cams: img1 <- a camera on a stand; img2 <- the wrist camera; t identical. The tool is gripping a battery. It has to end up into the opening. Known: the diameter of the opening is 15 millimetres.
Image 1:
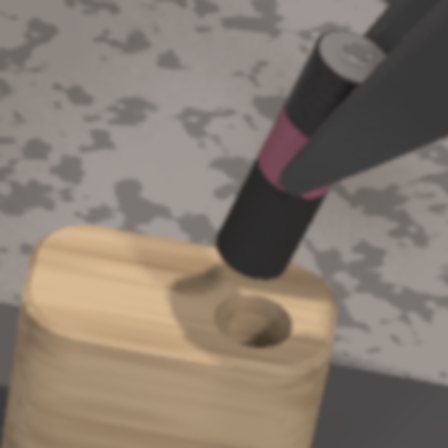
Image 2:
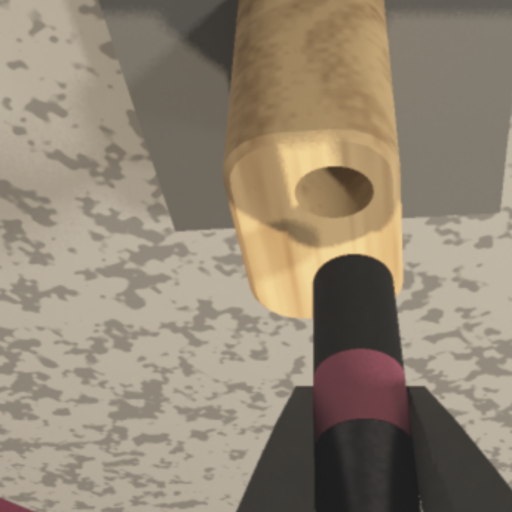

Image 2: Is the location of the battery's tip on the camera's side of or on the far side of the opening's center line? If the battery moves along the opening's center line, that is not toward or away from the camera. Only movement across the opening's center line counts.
Far side
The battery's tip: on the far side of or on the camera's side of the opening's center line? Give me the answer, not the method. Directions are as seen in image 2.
Far side
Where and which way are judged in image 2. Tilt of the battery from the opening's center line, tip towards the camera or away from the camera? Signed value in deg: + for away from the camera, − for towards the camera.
13
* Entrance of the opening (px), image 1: (253, 321)
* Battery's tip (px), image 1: (250, 253)
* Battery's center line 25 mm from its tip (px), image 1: (301, 158)
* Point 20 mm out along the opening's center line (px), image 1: (269, 241)
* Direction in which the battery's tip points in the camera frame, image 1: [-0.27, 0.71, 0.65]
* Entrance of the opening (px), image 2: (334, 192)
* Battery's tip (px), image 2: (353, 283)
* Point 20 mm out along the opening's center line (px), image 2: (336, 280)
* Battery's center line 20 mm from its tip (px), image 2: (358, 370)
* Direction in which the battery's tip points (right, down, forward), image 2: [0.00, -0.56, 0.83]
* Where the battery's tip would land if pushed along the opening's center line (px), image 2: (349, 202)
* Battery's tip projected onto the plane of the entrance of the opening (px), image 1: (236, 327)
